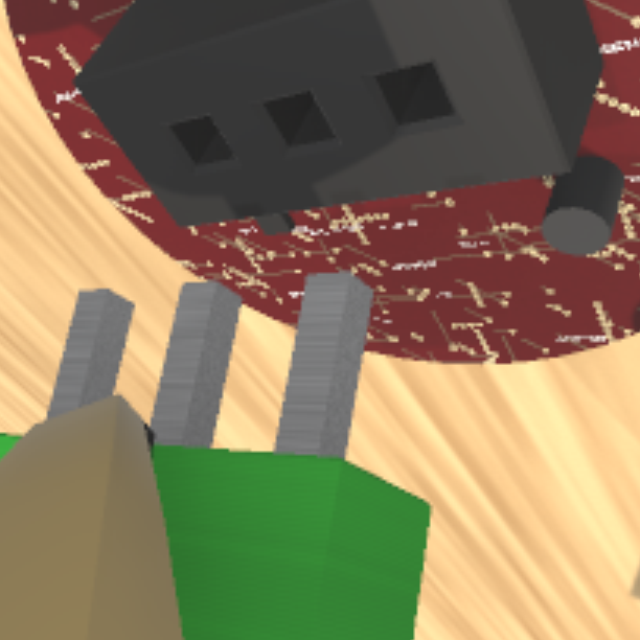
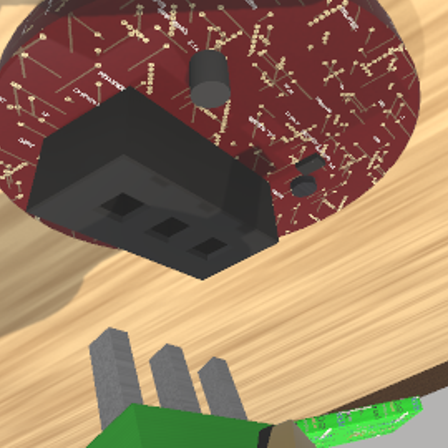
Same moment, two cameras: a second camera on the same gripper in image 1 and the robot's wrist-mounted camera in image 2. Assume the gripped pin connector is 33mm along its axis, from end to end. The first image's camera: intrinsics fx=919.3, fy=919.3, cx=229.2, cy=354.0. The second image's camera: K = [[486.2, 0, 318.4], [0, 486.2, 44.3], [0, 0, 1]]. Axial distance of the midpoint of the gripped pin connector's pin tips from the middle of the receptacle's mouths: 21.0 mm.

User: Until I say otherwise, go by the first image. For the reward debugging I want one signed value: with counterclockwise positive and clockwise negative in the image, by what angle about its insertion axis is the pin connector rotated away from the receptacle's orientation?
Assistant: -2°

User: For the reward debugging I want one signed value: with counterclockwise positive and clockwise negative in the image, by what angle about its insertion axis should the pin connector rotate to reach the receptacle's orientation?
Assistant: 2°

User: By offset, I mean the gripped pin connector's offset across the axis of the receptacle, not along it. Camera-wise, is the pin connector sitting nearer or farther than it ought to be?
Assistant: nearer

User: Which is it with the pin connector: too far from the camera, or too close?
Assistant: Too close to the camera, 0.6 mm.

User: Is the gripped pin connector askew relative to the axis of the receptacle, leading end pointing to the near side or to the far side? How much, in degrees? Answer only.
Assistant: 13° to the near side

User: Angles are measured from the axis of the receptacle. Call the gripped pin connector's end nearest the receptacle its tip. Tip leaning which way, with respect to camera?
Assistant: Toward the camera.

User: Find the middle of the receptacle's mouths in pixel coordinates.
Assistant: (296, 125)

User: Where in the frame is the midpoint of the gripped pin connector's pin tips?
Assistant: (212, 290)

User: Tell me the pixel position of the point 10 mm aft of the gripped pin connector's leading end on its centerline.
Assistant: (186, 408)

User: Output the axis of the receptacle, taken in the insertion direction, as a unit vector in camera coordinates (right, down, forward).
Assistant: [0.39, -0.77, 0.50]

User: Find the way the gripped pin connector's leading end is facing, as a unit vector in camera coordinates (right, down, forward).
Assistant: [0.20, -0.94, 0.27]

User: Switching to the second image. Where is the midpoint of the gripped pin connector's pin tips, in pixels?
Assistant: (165, 353)

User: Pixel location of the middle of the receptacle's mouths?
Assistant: (170, 230)

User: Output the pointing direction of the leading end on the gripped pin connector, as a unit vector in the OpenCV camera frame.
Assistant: [-0.49, -0.45, 0.75]

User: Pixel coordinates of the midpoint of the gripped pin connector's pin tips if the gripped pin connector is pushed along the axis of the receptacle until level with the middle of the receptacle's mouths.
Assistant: (167, 229)

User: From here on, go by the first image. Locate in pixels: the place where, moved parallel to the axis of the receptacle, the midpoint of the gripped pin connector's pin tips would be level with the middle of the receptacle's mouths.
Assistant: (303, 123)
